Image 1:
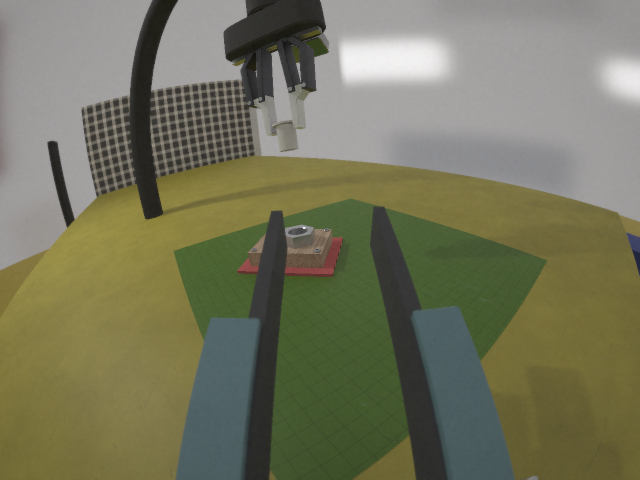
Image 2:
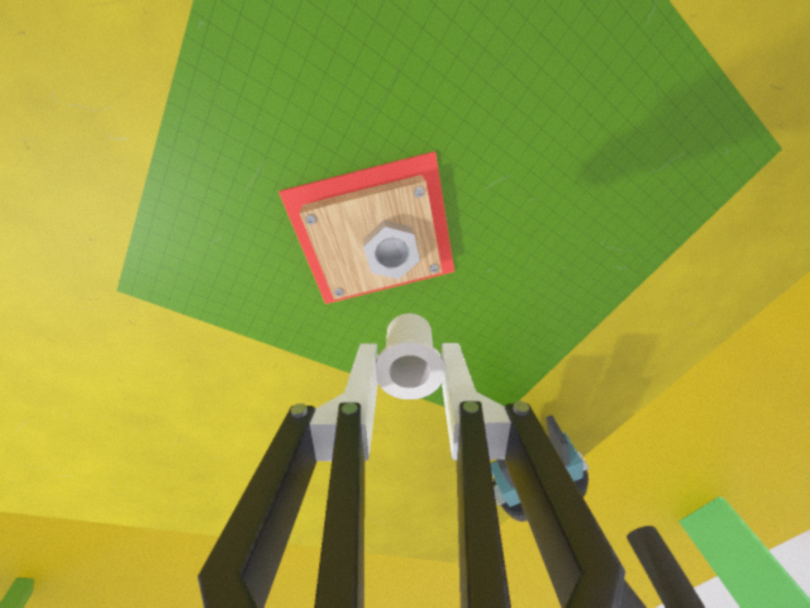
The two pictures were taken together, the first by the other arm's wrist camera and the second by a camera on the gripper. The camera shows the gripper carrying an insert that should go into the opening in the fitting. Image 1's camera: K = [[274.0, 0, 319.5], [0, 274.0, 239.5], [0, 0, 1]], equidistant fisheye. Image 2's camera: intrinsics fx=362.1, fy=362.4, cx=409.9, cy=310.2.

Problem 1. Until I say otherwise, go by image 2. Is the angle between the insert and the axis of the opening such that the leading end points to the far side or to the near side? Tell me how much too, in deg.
far side, 7 degrees
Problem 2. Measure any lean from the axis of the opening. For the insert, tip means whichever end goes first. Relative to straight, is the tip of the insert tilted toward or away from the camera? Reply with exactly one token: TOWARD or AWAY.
AWAY
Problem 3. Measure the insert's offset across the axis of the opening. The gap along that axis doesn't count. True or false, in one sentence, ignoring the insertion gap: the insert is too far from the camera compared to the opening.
False, it is not too far from the camera.
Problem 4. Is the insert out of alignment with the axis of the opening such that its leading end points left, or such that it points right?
right
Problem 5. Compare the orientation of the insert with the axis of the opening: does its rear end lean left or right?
left
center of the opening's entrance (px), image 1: (297, 230)
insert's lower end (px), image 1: (289, 150)
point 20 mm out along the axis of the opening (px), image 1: (295, 213)
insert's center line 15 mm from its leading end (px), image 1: (287, 136)
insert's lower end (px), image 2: (409, 333)
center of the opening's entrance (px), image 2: (392, 254)
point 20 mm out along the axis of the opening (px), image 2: (395, 268)
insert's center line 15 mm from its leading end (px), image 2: (409, 351)
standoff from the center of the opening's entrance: 89 mm
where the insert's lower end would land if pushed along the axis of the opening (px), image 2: (392, 250)
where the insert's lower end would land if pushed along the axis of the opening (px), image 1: (298, 230)
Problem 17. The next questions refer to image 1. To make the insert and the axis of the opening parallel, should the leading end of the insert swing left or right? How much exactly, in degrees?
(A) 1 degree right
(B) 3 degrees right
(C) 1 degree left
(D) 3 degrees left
D
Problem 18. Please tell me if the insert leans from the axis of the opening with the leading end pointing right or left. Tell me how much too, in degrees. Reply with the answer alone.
right, 3 degrees
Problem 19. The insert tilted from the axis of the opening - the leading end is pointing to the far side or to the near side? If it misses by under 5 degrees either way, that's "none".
near side
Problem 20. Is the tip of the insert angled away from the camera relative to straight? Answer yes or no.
no
